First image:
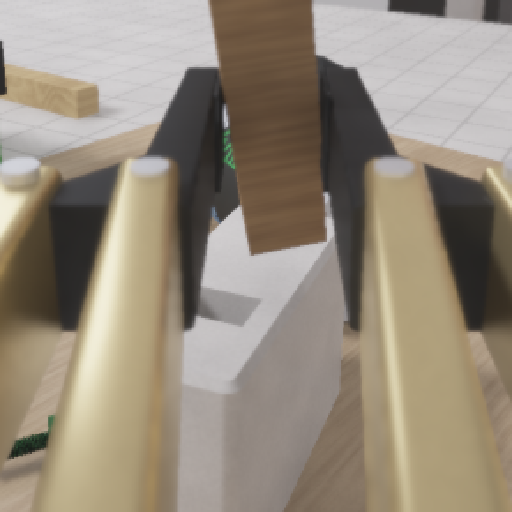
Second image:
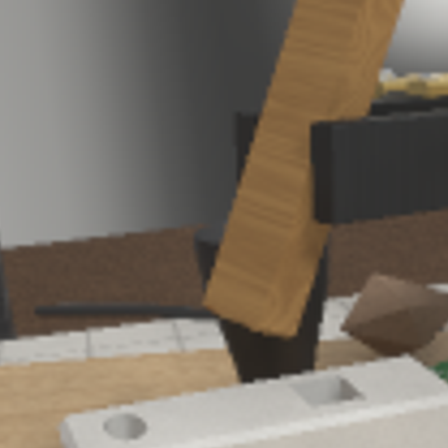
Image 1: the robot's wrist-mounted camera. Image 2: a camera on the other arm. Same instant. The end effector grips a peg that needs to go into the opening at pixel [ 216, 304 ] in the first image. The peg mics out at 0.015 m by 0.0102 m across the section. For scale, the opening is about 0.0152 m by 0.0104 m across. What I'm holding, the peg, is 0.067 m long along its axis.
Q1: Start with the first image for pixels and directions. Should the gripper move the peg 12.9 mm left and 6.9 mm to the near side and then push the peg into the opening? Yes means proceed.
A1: No. Swing the peg's upper end 6.3 deg right and 25.1 deg to the far side, pivoting on its leading end. Twist it 29.8 deg clockwise, as seen from its upper end. Then make that move, and slide it straight in.
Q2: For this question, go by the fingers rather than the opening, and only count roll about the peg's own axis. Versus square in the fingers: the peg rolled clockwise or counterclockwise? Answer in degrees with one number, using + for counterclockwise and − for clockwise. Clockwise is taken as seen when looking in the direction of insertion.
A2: +10.0
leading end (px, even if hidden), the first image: x=284, y=231
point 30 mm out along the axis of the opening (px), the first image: x=217, y=157
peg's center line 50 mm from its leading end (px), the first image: x=261, y=26
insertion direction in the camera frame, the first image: [-0.02, 0.96, 0.27]
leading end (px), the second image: x=247, y=324
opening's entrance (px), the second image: x=325, y=390
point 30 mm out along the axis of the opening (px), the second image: x=310, y=229
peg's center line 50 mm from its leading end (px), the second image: x=332, y=56
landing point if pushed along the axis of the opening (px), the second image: x=254, y=387
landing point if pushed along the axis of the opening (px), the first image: x=282, y=287
